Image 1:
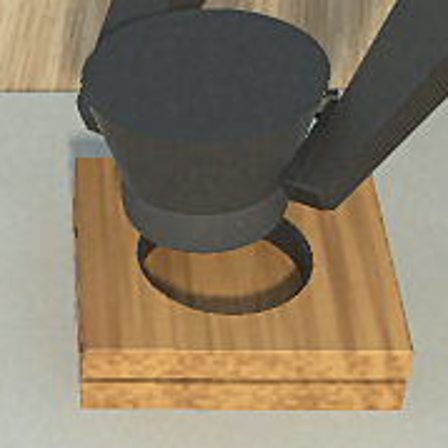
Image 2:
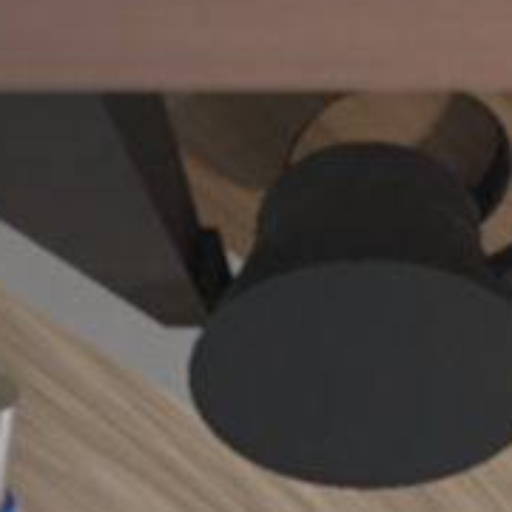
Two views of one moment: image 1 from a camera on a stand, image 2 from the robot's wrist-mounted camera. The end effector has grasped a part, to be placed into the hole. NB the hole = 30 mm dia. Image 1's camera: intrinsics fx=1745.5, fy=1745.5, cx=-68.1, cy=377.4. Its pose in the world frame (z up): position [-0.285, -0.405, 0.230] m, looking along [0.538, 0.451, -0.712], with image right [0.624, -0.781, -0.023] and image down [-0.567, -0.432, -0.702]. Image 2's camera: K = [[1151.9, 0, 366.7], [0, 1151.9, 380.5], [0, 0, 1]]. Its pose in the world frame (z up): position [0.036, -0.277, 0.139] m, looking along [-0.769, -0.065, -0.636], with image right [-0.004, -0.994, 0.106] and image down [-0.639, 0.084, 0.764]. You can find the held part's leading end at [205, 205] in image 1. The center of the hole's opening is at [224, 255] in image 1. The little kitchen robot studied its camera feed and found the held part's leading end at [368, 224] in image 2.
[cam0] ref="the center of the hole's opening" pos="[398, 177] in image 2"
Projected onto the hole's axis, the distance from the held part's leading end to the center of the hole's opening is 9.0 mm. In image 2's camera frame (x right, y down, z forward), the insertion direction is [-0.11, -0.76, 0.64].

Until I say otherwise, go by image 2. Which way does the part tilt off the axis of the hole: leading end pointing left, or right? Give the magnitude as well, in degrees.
6° right
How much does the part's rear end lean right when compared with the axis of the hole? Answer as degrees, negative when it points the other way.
-6
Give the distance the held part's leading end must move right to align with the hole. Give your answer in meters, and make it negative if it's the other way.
0.0052
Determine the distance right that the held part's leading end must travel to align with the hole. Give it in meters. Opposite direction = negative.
0.0052
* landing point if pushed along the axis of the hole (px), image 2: [361, 179]
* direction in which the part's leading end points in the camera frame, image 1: [0.11, 0.74, 0.66]
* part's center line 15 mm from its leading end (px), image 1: [204, 136]
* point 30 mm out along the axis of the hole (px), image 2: [429, 339]
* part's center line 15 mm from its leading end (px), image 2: [368, 307]
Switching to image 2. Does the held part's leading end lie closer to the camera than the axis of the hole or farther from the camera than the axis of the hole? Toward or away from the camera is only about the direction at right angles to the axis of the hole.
closer
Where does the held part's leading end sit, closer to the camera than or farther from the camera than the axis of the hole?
closer
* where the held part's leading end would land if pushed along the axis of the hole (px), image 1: [200, 243]
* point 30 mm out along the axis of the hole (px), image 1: [241, 122]
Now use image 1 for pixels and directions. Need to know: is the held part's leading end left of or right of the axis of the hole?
left
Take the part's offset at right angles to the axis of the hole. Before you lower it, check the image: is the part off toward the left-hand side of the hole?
Yes
